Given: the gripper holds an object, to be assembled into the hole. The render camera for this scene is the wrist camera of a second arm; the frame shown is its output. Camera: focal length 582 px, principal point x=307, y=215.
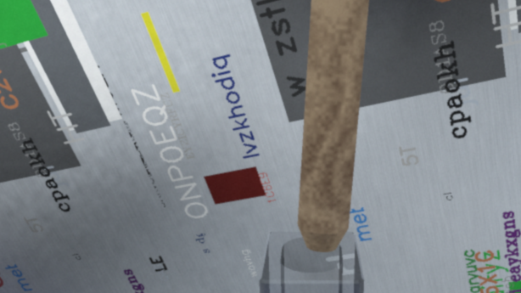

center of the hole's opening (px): x=311, y=253
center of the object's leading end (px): x=321, y=243
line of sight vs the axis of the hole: 66 degrees
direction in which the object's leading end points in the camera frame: [-0.06, 0.95, 0.30]
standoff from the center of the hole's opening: 2.2 mm
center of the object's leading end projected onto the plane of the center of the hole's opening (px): x=321, y=255
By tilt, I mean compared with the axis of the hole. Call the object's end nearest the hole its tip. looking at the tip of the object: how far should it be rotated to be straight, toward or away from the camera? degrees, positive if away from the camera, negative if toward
+2°
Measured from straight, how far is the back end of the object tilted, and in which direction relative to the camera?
2°, away from the camera
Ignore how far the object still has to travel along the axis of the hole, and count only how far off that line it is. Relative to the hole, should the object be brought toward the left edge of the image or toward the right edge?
It should be brought toward the left edge.
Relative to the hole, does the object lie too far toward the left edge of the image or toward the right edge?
It lies too far toward the right edge.
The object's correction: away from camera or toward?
Away from the camera.
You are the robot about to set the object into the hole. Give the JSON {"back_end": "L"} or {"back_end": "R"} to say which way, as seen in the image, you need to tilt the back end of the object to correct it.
{"back_end": "L"}
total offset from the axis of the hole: 1.9 mm
